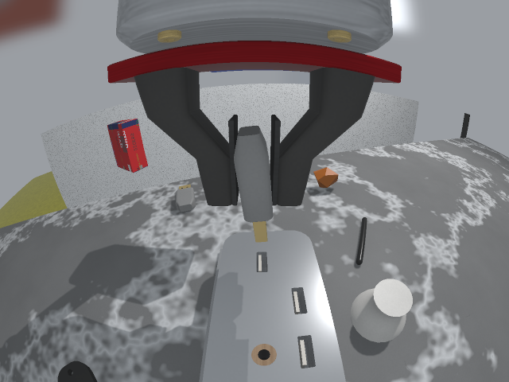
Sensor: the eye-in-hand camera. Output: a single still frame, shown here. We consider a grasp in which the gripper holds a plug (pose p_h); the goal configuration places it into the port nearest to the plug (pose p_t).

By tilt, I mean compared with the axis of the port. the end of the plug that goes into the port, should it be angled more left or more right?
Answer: left

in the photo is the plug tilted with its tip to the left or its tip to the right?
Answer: right

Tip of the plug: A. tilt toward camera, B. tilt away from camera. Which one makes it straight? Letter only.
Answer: A

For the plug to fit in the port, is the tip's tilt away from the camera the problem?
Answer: Yes
